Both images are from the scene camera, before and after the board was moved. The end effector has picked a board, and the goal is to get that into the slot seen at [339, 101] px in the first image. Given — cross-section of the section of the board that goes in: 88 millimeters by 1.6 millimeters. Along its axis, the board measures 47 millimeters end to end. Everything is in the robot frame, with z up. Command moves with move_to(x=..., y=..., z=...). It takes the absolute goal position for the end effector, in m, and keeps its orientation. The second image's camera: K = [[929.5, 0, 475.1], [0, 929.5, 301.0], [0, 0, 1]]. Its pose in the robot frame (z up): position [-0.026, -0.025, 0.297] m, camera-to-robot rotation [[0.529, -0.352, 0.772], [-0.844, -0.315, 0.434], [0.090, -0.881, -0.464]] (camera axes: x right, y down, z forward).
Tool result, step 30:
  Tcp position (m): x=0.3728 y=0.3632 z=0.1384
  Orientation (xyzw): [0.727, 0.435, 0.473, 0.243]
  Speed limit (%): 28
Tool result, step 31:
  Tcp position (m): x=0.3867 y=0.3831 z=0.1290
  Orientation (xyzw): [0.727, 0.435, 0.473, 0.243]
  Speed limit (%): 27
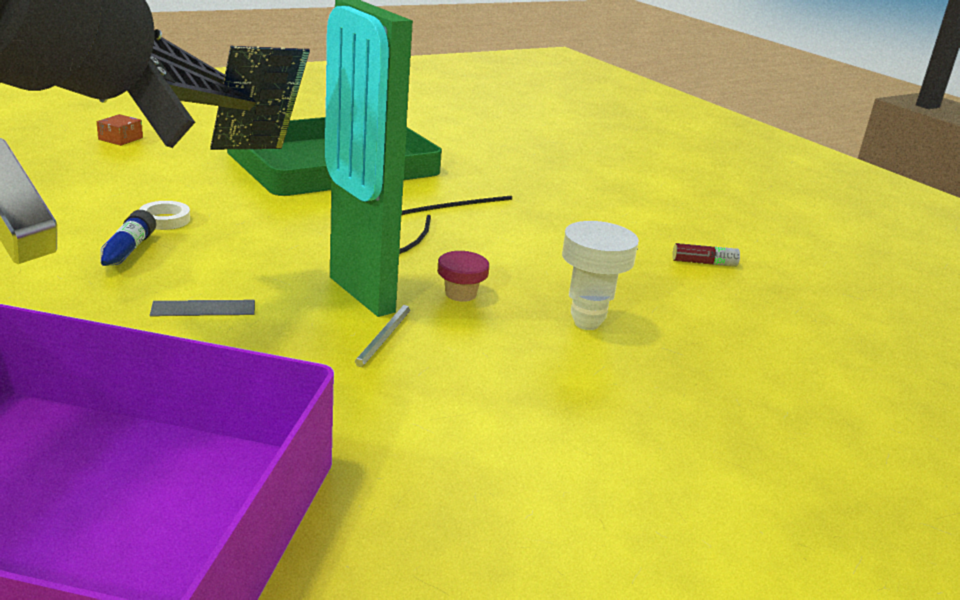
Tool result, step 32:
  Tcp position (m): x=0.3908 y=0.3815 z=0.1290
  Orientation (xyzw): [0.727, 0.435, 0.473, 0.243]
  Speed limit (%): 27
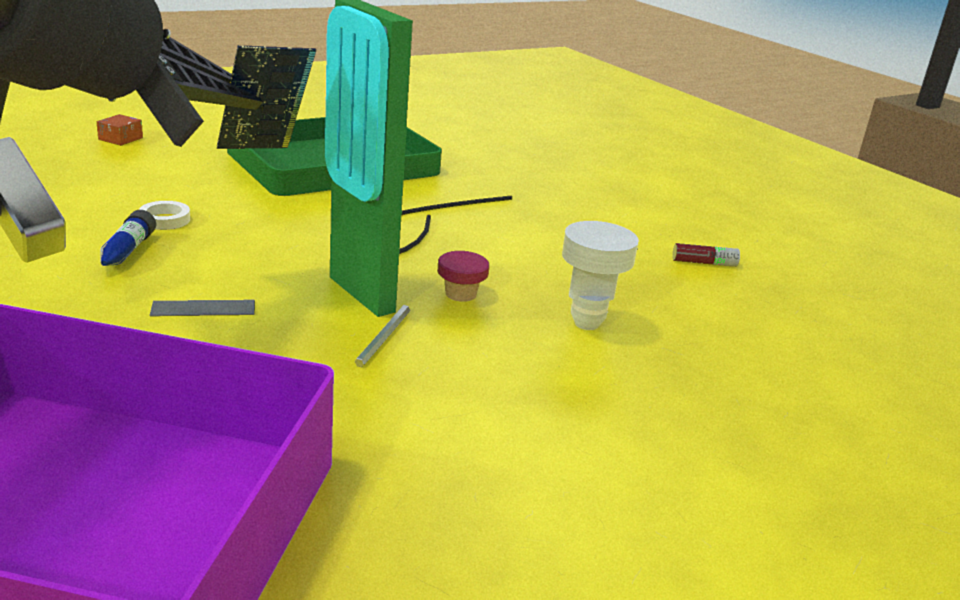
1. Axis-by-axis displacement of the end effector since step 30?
x=0.0180 y=0.0183 z=-0.0094
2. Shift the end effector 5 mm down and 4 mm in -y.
move_to(x=0.3908, y=0.3775, z=0.1240)
